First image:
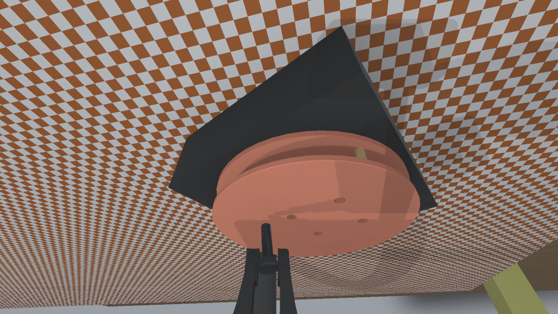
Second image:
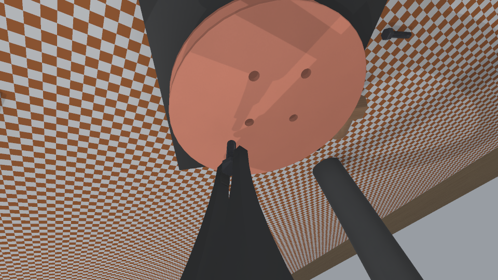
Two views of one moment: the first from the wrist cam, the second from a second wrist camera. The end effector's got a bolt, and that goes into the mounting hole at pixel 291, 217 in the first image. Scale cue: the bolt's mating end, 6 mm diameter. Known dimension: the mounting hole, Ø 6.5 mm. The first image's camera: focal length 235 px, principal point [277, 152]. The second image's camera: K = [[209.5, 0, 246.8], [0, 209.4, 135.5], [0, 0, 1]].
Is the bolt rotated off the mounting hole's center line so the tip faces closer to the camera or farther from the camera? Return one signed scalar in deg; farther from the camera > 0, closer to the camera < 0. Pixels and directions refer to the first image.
19

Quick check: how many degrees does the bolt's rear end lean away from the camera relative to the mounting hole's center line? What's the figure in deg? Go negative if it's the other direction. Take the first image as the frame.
-19

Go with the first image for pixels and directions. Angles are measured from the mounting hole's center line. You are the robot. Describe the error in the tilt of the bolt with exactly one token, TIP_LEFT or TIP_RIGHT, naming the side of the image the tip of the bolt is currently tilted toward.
TIP_LEFT

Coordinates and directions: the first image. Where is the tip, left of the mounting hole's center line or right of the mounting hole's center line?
left

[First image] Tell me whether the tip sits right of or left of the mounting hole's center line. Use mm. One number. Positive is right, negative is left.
-15.9

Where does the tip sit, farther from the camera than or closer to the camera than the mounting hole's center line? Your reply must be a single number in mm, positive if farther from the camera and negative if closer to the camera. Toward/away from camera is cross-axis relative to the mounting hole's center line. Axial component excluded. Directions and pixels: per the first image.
-4.7

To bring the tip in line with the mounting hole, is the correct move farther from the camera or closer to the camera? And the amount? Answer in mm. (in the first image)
4.7 mm farther
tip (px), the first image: [265, 226]
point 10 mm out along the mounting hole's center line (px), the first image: [292, 232]
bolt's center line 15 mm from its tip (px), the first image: [267, 247]
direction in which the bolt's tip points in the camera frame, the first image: [-0.08, -0.49, 0.87]
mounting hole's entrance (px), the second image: [249, 122]
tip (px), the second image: [231, 143]
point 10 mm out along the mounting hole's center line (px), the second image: [253, 132]
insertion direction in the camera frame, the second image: [-0.24, -0.68, 0.70]
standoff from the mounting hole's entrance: 8.3 mm
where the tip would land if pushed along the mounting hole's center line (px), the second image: [229, 135]
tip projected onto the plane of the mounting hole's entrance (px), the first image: [266, 213]
